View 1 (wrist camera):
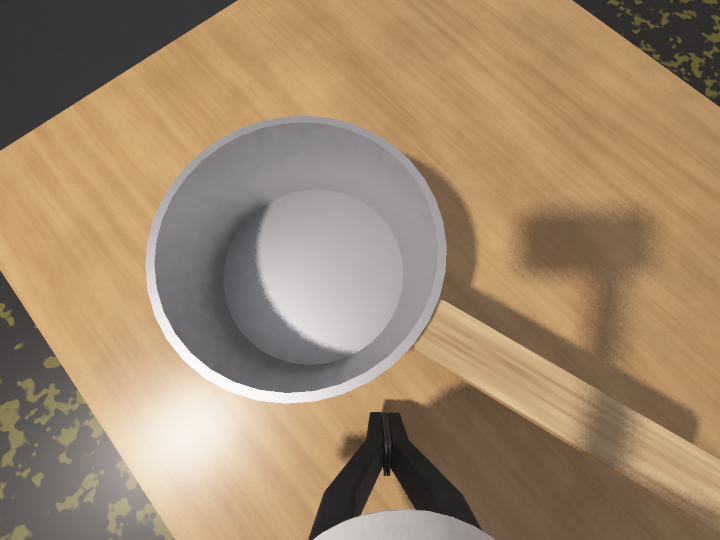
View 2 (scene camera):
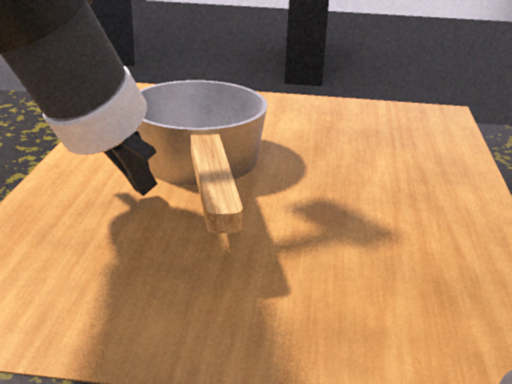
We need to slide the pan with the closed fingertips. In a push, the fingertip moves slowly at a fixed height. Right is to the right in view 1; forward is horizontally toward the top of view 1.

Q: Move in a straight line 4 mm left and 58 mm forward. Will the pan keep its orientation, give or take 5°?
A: No.

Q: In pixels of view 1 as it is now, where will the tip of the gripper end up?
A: [374, 304]
